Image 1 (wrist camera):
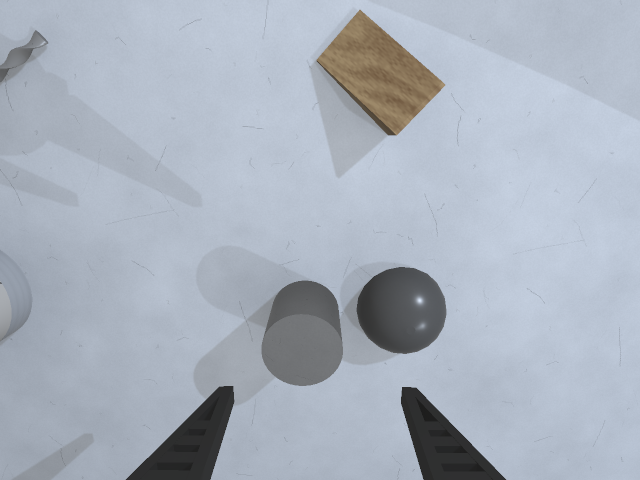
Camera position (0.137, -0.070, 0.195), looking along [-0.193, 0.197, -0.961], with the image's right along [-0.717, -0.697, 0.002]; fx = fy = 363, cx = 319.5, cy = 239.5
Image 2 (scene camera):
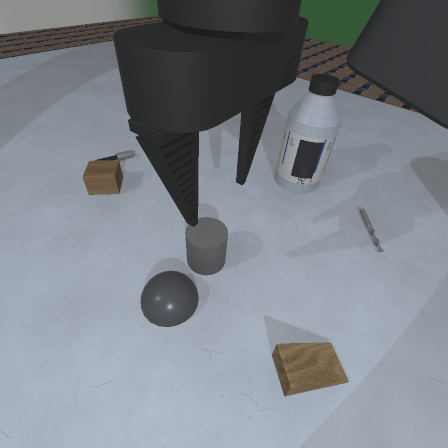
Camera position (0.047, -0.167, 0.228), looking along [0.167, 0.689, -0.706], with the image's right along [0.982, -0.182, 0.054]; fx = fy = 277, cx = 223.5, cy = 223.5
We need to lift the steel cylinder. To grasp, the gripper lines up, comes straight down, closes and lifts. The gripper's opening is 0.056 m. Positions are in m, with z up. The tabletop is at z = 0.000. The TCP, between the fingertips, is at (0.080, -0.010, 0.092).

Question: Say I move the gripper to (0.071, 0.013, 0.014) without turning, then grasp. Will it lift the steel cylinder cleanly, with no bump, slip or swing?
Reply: Yes.

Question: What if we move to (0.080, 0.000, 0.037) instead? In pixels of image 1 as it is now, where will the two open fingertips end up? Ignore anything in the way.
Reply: (245, 329) and (361, 329)

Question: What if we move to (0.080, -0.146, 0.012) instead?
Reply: (459, 103) and (578, 104)

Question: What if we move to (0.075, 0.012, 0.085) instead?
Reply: (210, 423) and (362, 424)

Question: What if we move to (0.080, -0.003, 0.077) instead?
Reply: (230, 377) and (378, 378)
